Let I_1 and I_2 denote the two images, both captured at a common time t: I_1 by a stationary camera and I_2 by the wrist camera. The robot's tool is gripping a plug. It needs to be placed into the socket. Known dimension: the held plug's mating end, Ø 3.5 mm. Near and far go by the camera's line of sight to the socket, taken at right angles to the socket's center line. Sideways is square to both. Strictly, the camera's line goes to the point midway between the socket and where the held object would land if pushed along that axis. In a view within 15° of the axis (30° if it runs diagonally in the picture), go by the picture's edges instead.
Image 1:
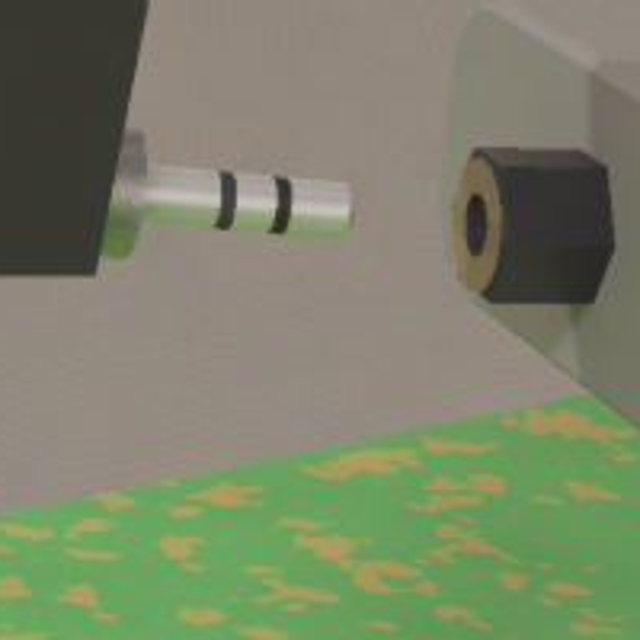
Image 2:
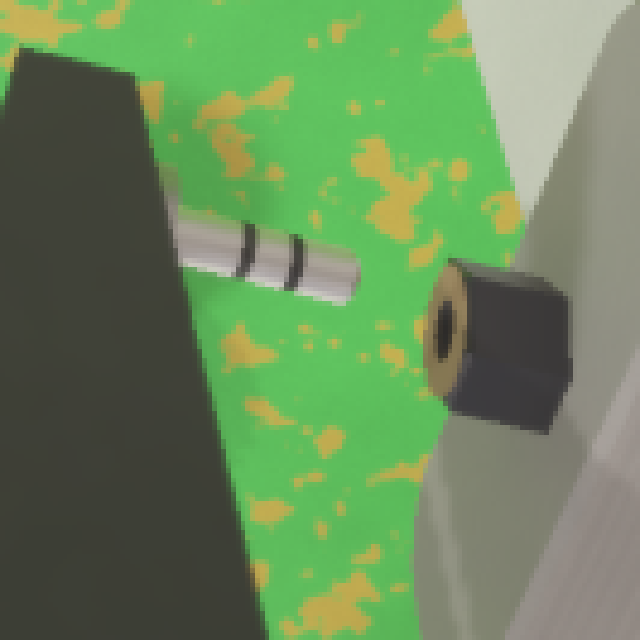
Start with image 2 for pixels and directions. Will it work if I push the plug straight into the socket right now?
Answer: Not yet. Swing the plug's tail end 5° further from the camera, pivoting on its leading end. Shift the plug 1.9 mm toward the bottom of the picture and 1.8 mm further from the camera. Then guide it straight in.
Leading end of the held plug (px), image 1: x=349, y=212
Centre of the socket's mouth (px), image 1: x=476, y=225
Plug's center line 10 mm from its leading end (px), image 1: x=193, y=197
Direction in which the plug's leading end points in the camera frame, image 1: [0.96, 0.08, 0.27]
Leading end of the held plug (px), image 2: x=353, y=278
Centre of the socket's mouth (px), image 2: x=444, y=330
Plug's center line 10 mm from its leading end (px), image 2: x=215, y=244
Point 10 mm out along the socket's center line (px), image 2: x=306, y=297
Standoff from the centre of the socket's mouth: 7.4 mm
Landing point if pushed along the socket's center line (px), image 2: x=456, y=302
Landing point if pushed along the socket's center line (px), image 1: x=462, y=213

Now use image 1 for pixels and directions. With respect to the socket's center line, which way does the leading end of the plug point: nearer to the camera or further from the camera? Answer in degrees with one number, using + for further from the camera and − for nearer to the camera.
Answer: -3

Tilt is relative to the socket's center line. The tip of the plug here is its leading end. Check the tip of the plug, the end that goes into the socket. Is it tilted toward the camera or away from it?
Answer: Toward the camera
